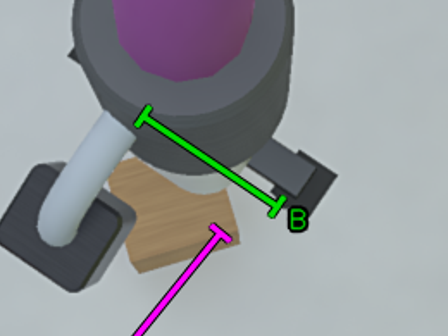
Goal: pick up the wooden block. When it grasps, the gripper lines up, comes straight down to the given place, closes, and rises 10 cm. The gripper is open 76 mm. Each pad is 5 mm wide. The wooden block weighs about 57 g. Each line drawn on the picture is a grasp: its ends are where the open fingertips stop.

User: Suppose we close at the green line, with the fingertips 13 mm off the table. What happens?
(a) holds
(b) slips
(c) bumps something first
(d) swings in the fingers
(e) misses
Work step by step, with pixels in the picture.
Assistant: Open fingertips: (143, 116) and (277, 206)
Way in: clear.
The fingers overlap it by 30 mm from their tips.
They meet a corner or a slope.
That's too steep for friction to hold.
Answer: b
